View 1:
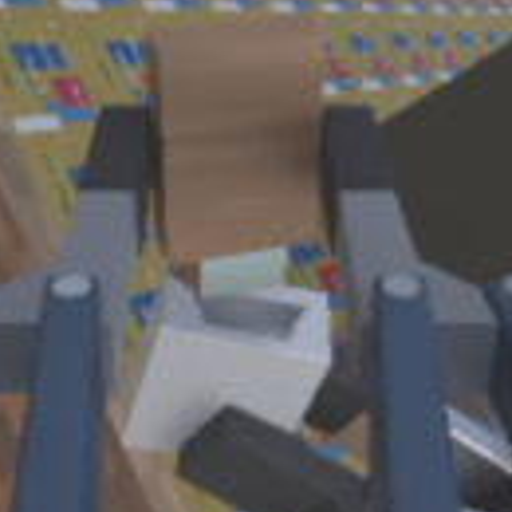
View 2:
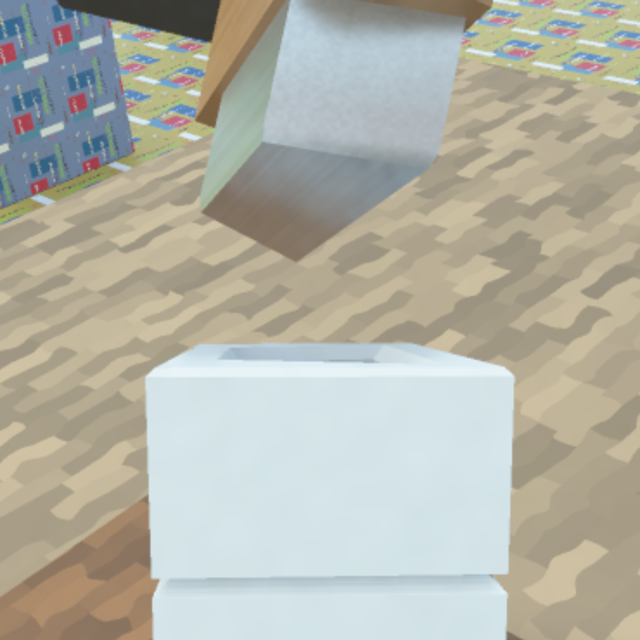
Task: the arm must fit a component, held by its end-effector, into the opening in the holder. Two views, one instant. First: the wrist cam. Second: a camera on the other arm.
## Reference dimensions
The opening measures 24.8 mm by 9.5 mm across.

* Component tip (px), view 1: (235, 278)
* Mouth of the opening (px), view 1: (247, 310)
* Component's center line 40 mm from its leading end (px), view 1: (235, 84)
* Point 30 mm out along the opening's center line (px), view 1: (292, 203)
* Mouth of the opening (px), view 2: (316, 352)
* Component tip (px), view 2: (291, 202)
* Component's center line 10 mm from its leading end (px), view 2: (321, 59)
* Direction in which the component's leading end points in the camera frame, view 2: [-0.20, 0.98, -0.09]
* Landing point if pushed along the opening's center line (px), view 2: (292, 349)
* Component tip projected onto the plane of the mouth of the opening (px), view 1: (222, 310)
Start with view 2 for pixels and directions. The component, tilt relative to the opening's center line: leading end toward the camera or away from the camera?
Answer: Toward
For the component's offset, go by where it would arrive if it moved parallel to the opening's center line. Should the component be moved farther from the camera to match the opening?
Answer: No
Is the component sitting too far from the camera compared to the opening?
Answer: Yes
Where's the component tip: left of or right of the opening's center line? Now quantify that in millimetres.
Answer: Left, 1.6 mm
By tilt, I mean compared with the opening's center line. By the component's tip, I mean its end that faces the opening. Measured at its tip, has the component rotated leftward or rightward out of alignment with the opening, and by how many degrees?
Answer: Leftward, 11.8°
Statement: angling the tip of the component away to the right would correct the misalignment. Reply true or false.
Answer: true
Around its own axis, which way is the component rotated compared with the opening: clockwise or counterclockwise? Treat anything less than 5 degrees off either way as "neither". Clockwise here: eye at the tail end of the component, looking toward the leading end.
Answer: Counterclockwise
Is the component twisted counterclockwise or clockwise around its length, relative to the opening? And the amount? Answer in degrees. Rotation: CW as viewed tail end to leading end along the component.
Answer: Counterclockwise, 16.4 degrees
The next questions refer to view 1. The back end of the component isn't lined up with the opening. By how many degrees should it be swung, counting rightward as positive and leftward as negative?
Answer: +17.6°
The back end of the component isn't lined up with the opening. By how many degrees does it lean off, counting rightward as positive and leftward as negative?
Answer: -17.6°
